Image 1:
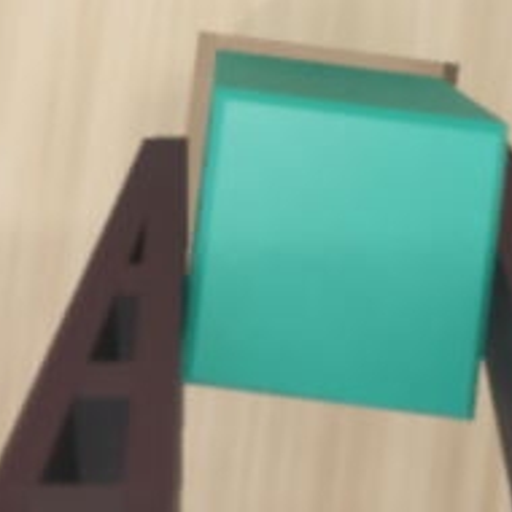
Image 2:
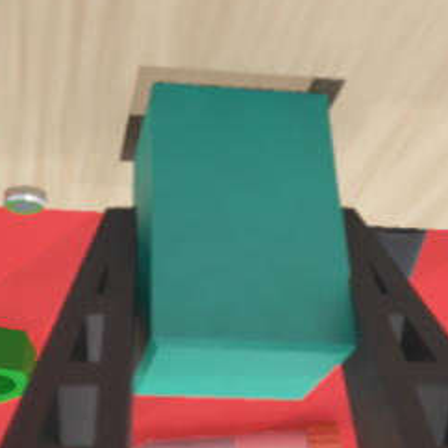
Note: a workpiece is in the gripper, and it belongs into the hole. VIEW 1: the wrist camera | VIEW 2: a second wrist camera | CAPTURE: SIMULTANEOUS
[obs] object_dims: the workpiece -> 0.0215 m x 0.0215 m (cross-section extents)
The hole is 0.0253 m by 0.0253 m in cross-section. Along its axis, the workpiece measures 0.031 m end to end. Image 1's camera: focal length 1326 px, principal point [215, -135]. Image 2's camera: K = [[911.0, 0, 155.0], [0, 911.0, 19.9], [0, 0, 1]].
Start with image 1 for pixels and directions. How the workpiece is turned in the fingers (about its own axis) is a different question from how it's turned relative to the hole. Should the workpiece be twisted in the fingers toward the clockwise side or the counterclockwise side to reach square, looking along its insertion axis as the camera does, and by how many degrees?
the counterclockwise side, 7.3 degrees
